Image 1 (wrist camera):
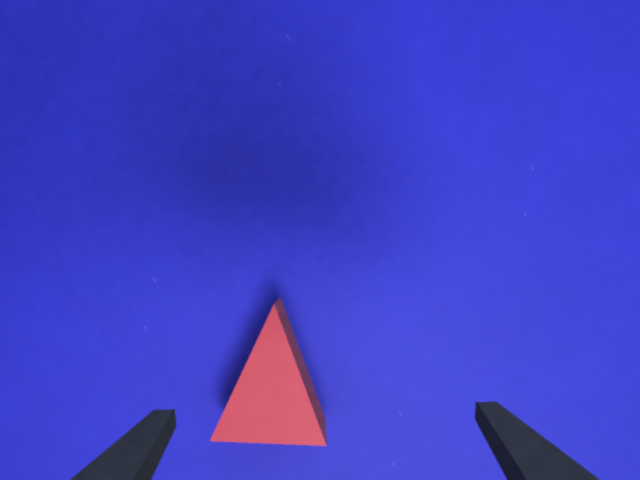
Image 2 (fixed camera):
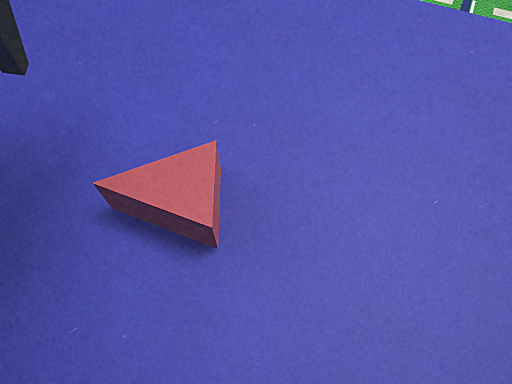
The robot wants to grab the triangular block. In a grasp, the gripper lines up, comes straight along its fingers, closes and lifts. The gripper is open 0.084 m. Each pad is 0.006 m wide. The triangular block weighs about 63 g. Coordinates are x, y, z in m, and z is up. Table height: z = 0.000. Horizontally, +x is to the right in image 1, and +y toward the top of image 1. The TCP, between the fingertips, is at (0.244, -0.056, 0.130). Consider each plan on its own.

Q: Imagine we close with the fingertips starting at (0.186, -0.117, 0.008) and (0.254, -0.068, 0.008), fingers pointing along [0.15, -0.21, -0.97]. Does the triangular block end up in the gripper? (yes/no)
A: yes

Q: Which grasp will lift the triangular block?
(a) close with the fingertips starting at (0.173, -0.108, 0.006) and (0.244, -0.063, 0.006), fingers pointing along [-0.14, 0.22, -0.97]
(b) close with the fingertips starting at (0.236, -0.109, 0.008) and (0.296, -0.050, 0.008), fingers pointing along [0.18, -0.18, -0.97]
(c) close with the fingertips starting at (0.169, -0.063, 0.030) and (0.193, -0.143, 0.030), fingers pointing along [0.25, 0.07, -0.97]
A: (a)

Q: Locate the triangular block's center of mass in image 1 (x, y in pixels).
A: (273, 386)

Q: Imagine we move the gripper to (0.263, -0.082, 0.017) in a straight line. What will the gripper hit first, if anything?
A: The triangular block

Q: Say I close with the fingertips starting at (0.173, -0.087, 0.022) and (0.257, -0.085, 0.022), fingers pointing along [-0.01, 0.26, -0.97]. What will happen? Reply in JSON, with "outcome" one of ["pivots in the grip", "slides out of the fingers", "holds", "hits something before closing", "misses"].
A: {"outcome": "holds"}

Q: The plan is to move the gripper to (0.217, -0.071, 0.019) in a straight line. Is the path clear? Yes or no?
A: Yes

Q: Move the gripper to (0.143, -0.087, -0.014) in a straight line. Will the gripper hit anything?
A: Yes.
